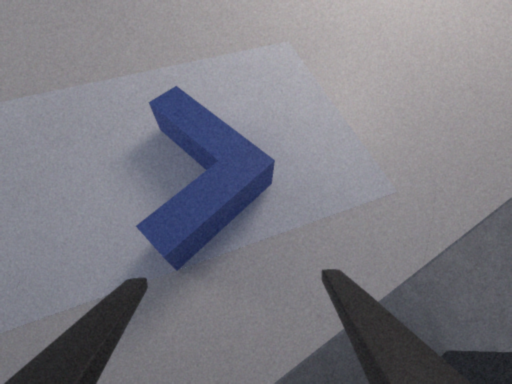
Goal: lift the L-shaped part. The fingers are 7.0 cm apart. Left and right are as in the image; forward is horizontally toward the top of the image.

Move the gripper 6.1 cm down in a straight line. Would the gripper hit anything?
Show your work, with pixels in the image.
Path of the gripper's tip: [235, 278] to [240, 300]
Height above the table: 8.5 cm to 2.4 cm
Nothing is in the way.
Answer: No.
